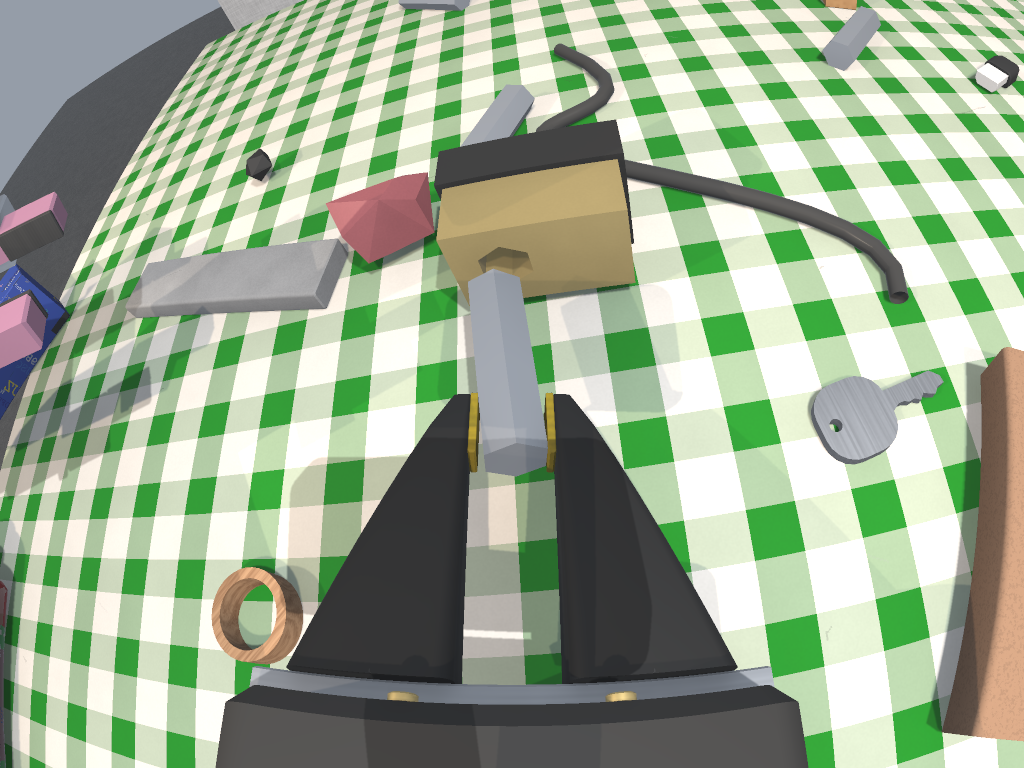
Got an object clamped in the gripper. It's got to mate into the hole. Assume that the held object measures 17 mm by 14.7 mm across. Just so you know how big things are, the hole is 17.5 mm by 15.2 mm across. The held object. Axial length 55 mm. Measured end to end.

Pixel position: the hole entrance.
(505, 265)

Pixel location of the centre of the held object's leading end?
(494, 289)

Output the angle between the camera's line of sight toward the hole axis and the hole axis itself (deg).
49 deg

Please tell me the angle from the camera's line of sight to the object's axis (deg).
46 deg

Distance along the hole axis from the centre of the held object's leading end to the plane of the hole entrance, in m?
0.0107 m

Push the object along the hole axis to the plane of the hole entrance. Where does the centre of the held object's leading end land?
(494, 262)

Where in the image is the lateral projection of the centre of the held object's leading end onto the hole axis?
(505, 293)

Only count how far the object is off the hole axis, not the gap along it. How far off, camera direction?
1.7 mm too close to the camera.

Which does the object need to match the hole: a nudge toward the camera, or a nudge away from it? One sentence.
It needs a nudge away from the camera.

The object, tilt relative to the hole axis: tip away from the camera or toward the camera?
Away

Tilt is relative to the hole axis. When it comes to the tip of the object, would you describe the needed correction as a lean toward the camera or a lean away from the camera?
Toward

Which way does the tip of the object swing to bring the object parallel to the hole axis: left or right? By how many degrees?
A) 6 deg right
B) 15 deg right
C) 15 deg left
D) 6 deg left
A

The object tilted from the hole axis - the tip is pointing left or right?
Left

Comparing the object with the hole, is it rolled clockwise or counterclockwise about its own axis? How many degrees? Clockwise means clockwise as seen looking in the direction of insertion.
Clockwise, 14 deg

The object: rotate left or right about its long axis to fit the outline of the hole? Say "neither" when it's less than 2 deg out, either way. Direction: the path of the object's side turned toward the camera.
Left
